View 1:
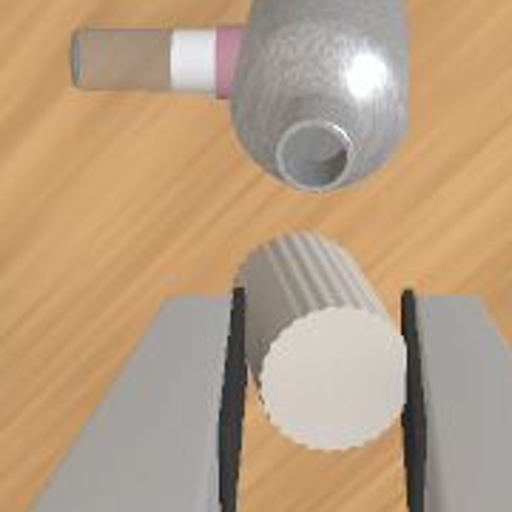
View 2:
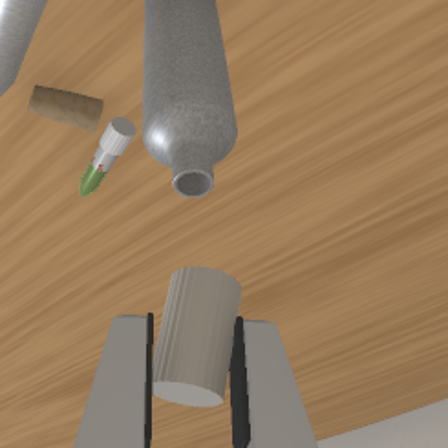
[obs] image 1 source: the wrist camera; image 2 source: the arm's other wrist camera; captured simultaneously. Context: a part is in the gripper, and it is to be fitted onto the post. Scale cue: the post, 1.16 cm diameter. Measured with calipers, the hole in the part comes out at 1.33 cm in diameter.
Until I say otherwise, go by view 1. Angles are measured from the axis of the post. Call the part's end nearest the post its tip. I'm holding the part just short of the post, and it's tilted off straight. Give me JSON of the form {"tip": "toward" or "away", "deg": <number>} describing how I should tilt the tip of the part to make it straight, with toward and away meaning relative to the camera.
{"tip": "toward", "deg": 10}
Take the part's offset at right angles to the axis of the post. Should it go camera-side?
Yes.
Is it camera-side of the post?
No.
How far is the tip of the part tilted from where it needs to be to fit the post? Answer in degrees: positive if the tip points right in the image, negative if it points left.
-11°
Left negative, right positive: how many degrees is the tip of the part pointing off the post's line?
-11°
